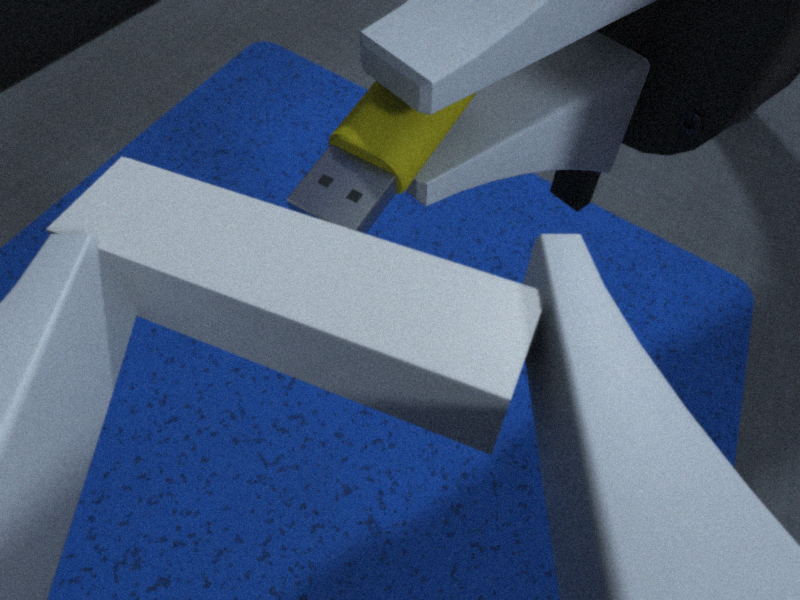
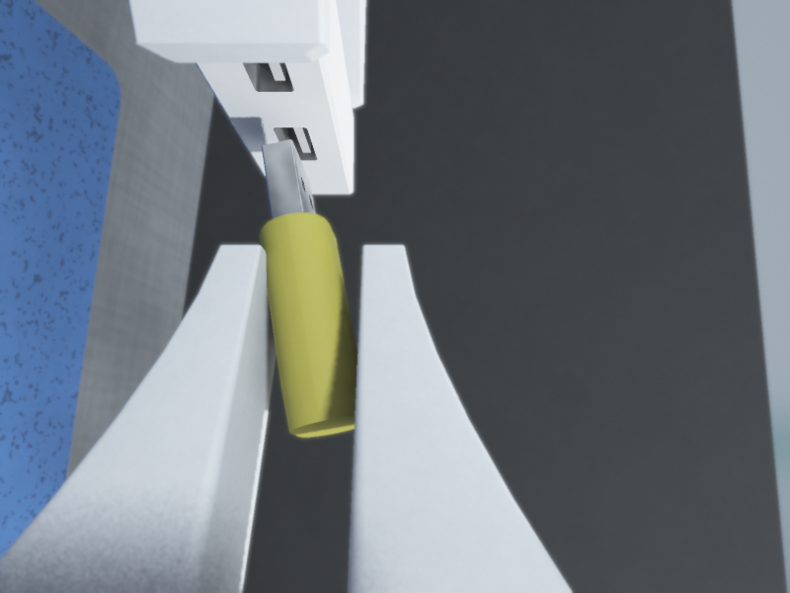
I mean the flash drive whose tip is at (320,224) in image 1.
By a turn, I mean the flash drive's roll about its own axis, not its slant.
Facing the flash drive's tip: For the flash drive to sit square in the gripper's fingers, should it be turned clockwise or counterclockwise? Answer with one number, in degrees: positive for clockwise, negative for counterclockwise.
-4
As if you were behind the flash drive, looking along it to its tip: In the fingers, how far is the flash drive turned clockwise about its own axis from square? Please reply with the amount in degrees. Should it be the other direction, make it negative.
-4
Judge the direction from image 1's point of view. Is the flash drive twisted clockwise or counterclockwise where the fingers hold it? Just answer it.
Clockwise
